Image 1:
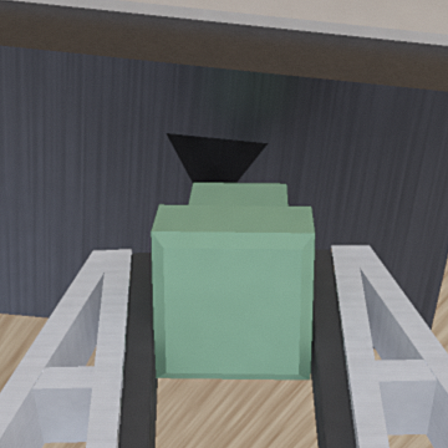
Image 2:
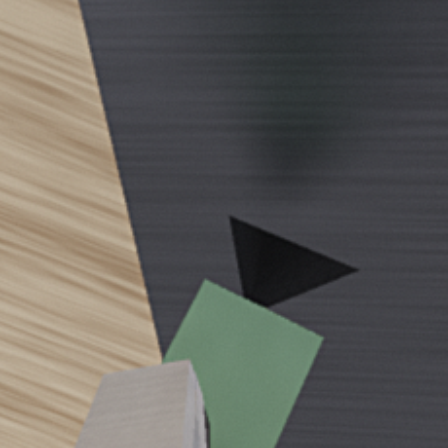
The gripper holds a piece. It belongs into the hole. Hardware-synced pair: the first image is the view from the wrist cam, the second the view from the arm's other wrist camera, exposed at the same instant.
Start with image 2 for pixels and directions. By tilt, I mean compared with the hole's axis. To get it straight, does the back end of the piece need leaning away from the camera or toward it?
Toward the camera

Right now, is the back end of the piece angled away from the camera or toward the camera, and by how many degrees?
Away from the camera, 3 degrees

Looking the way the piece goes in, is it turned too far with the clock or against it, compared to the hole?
Against it

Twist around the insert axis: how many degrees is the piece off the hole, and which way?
5°, counterclockwise

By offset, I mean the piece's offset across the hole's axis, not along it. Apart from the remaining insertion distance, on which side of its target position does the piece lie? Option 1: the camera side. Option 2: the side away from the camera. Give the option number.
1

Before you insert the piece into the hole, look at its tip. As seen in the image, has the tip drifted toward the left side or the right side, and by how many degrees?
The right side, 11 degrees

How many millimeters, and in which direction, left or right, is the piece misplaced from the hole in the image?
0.8 mm, left

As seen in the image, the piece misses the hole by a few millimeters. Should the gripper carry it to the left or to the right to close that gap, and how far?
To the right, 0.8 mm

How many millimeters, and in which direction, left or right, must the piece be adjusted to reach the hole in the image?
0.8 mm, right
